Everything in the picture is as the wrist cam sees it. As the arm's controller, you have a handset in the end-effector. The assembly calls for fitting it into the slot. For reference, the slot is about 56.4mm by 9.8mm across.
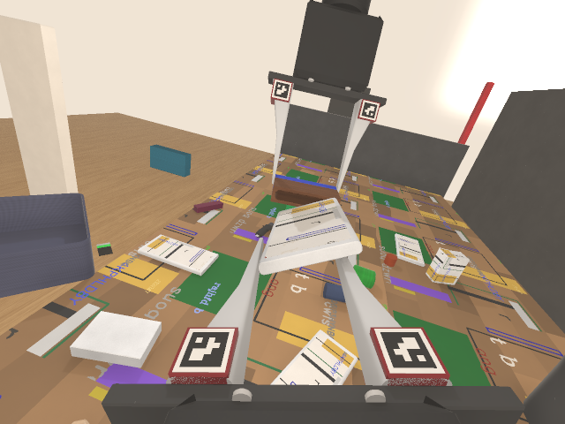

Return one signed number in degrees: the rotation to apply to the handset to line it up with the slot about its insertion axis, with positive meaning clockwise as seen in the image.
28

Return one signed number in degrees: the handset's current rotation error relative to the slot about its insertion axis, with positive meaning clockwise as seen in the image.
-28

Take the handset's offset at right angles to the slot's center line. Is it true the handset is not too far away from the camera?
No

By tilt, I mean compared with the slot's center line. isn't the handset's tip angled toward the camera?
no

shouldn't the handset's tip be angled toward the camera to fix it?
yes

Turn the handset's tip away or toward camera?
toward

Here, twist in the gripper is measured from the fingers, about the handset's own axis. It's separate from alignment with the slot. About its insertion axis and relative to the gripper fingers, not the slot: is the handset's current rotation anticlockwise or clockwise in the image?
anticlockwise

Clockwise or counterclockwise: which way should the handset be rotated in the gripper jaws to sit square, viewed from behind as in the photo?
Clockwise

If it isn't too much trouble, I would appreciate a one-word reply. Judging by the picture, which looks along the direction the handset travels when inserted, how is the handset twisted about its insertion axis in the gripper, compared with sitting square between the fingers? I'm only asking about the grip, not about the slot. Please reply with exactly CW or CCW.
CCW
